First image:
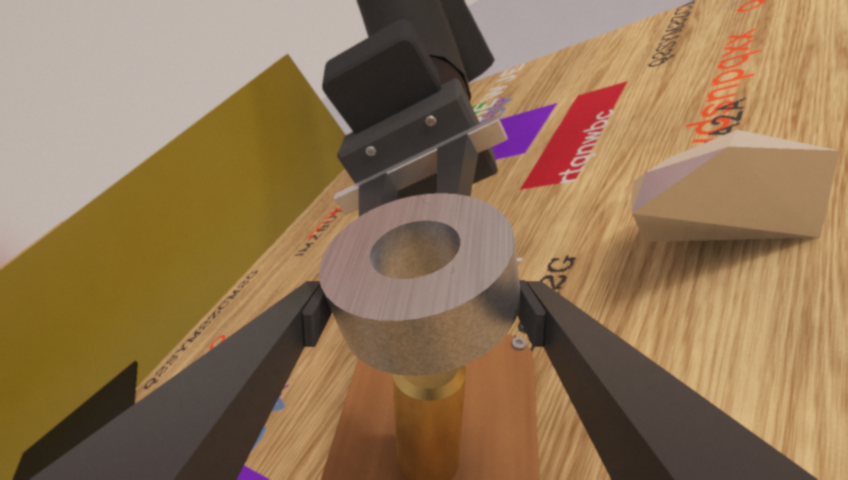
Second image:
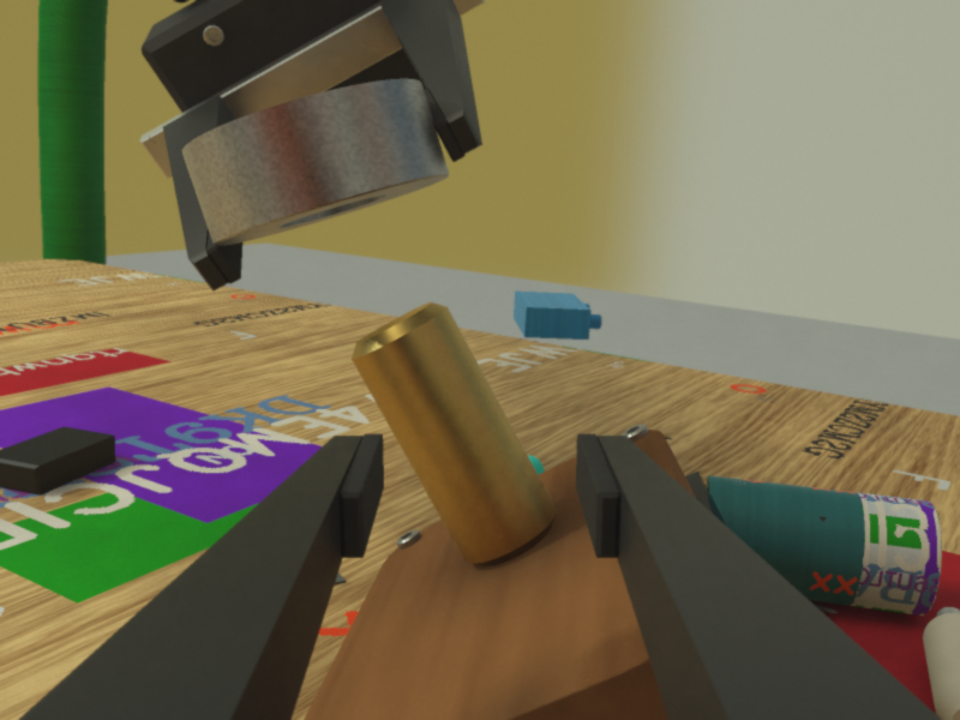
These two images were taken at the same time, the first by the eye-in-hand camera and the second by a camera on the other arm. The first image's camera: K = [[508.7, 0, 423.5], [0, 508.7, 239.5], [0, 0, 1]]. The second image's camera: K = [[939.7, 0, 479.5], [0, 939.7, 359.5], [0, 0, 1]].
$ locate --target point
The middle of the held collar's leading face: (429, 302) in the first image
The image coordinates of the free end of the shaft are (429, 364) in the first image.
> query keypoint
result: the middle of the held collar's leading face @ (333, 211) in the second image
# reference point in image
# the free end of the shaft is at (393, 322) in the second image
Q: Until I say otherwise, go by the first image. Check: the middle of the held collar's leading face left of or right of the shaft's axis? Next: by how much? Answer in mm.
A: 0.1 mm left

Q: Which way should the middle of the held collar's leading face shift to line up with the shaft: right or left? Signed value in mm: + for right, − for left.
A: 0.1

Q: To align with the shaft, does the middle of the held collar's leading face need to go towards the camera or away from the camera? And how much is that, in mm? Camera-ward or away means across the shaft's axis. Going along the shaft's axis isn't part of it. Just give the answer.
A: 0.1 mm away
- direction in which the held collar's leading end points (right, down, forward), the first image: [0.20, 0.79, 0.59]
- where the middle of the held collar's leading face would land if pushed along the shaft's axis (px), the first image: (428, 364)

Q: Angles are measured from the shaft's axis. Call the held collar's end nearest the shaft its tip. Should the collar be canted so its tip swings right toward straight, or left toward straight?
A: Left

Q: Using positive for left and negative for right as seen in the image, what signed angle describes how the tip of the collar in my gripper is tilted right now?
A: -11°
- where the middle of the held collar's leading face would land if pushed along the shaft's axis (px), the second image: (394, 322)
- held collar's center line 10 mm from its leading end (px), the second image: (315, 153)
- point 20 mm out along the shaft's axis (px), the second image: (336, 219)
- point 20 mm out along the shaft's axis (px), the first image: (429, 306)
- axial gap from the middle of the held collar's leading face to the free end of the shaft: 21.4 mm
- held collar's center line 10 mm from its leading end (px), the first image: (420, 268)
